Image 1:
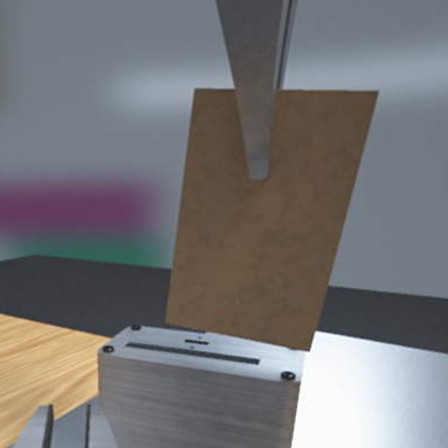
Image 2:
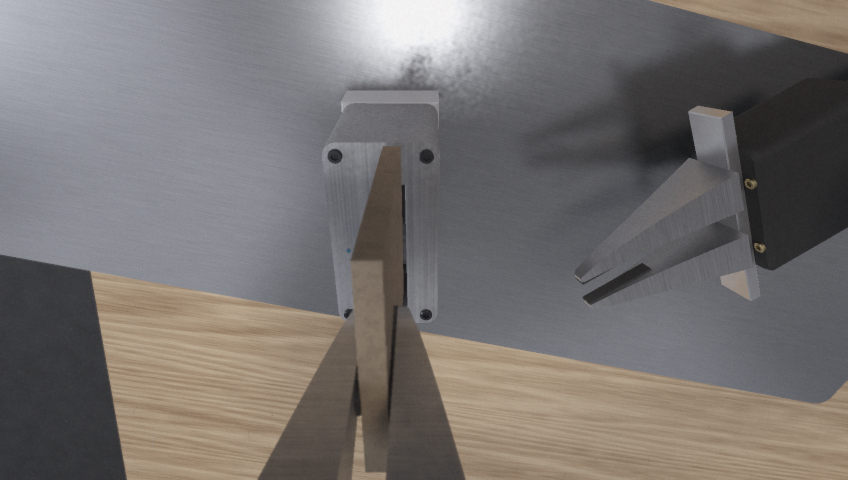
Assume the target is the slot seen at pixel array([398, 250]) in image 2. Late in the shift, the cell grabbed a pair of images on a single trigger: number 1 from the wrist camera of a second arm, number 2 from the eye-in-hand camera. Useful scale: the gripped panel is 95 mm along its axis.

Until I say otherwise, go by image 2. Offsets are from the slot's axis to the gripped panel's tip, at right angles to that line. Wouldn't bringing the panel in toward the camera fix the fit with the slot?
No
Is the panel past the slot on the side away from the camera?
No
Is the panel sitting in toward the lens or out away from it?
in
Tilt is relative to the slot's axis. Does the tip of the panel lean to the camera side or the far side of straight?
It leans to the far side, by 5°.
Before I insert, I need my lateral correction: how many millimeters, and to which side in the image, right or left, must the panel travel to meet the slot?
3 mm, right
